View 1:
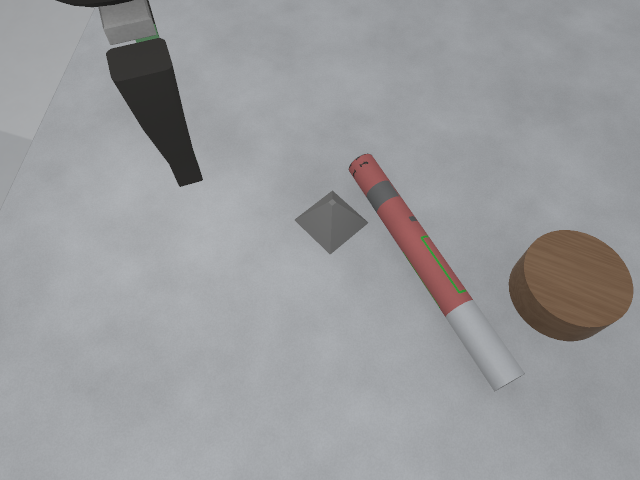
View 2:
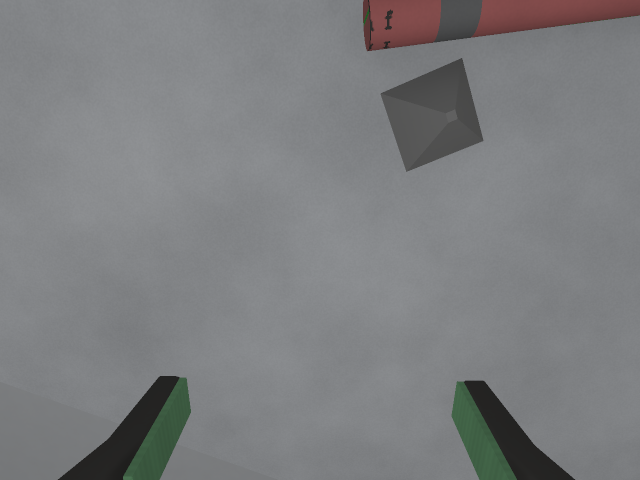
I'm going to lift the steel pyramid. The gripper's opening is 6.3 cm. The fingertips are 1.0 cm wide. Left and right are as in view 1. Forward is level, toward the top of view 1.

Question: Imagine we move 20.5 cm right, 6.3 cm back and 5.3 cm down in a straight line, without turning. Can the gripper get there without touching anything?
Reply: No.
